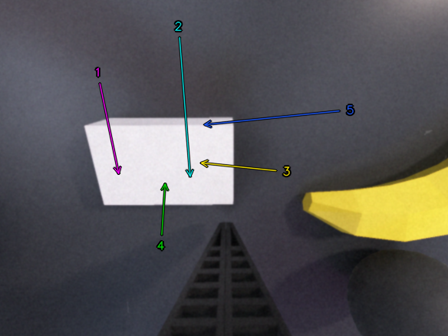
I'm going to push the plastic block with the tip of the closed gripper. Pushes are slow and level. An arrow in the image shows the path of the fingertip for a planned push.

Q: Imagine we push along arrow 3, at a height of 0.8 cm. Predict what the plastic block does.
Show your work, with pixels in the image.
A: The push goes from (276, 170) to (201, 162).
In the image, it goes mostly left.
The center of mass is at (170, 160).
The push's line passes through the center of mass.
Pushing left, through the center of mass, slides it with almost no turn.
Answer: It slides along with almost no turn.
